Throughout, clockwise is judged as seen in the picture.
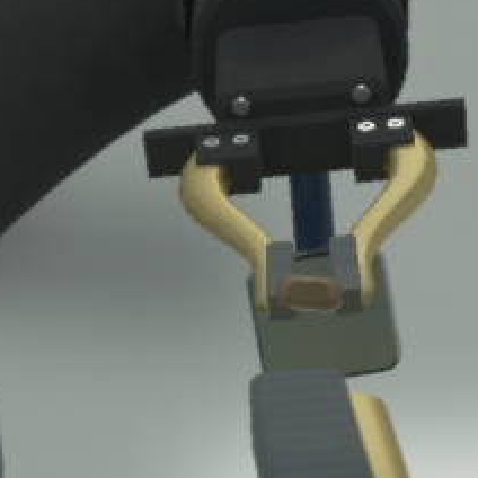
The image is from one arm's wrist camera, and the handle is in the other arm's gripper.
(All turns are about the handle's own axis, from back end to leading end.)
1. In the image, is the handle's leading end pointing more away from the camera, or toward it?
Toward

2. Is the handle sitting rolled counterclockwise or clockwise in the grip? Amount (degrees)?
9.0° clockwise
